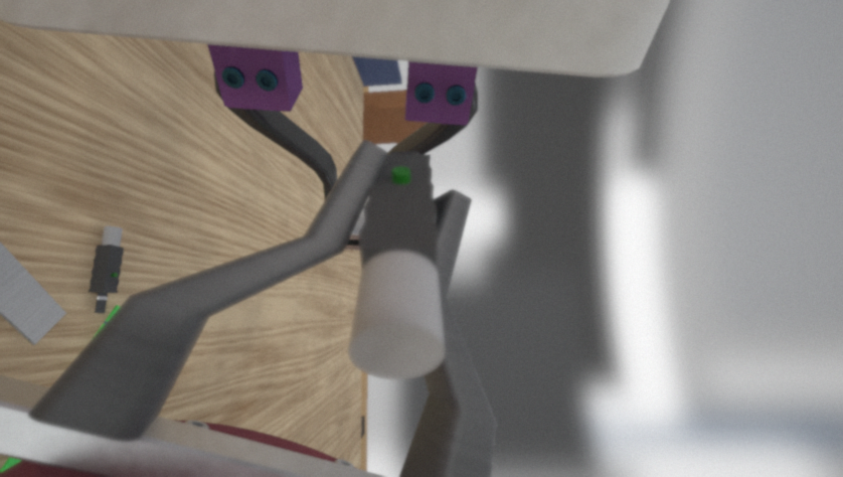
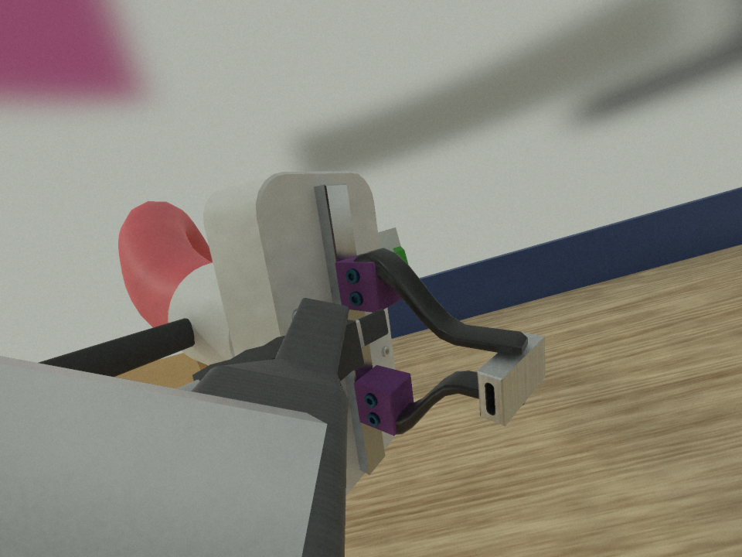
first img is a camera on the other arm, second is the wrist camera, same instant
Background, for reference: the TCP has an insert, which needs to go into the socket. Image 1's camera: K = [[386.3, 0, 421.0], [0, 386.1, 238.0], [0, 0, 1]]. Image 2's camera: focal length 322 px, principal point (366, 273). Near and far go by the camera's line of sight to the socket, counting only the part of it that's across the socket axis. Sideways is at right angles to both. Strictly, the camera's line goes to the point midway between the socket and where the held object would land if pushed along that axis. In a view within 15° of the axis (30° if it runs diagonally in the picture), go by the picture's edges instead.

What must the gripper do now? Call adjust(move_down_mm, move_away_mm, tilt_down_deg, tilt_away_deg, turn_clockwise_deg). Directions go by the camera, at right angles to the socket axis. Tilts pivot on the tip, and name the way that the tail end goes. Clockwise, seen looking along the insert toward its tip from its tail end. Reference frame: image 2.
adjust(31.9, -14.1, 0, 0, 5)
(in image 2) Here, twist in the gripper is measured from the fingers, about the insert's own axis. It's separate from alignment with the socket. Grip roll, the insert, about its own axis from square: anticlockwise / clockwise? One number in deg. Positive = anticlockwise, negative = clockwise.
32
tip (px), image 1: (404, 154)
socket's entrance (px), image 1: (350, 242)
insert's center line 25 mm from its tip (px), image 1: (402, 198)
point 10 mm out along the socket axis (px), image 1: (345, 261)
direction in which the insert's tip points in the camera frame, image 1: [-0.02, -0.56, 0.83]
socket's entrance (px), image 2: (490, 399)
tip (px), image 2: (384, 321)
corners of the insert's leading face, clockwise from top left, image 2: (380, 309), (384, 309), (388, 333), (385, 332)
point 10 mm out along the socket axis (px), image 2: (469, 421)
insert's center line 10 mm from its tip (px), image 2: (360, 333)
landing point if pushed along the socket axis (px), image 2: (389, 319)
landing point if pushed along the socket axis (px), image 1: (404, 151)
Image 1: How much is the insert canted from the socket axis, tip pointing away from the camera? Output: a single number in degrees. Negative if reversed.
0
